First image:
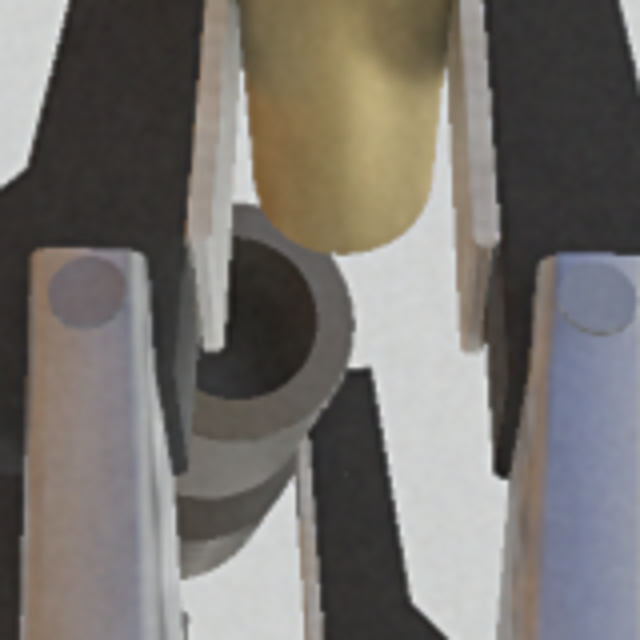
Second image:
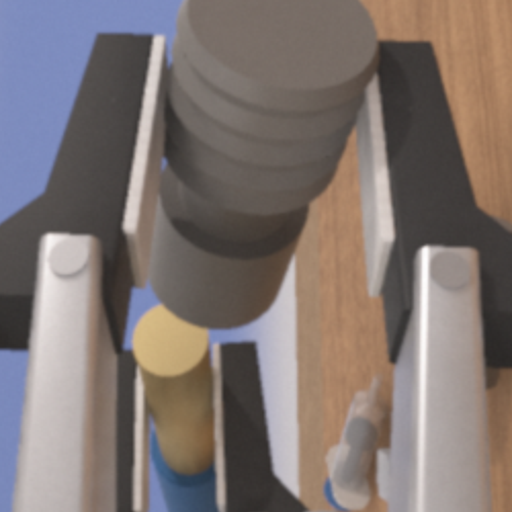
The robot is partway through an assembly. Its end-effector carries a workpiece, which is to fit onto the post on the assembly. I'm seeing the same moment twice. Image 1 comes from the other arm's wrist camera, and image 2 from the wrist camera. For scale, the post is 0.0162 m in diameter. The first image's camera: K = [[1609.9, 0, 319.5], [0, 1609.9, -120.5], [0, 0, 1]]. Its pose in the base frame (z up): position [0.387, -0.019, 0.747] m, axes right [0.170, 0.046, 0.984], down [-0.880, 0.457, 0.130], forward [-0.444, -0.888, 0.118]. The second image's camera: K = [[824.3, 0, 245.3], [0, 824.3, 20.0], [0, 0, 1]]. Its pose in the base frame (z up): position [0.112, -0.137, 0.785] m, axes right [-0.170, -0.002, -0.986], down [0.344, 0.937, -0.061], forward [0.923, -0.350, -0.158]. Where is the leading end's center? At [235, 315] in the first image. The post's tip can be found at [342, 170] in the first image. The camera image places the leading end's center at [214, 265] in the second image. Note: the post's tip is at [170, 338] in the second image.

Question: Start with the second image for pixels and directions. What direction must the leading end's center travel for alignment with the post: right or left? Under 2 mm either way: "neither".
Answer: Left
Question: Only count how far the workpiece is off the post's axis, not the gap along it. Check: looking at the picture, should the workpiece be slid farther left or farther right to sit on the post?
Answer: Farther left
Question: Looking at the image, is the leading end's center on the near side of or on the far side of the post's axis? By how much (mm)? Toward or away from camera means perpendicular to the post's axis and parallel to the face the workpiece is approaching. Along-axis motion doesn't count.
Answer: 2.8 mm to the near side
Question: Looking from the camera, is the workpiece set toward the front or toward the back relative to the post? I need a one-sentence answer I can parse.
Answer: It is set toward the front.
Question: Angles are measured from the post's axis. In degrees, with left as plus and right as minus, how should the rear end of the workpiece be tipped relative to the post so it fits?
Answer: +12°
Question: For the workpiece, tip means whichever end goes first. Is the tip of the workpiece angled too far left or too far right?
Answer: Too far left
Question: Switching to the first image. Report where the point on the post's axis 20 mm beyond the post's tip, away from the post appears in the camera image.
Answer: [342, 262]
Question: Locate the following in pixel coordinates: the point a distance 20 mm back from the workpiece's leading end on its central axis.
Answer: [208, 375]
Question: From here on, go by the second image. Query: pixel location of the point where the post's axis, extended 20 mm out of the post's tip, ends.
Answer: [161, 291]
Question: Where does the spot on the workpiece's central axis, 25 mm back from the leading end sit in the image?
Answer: [237, 183]
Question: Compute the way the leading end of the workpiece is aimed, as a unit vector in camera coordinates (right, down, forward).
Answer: [-0.18, 0.74, 0.65]
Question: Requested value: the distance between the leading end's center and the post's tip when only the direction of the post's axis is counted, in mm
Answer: 30.8
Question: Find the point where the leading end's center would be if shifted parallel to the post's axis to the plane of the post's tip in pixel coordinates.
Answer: [222, 341]
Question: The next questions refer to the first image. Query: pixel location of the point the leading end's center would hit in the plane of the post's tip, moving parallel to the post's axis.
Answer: [218, 183]
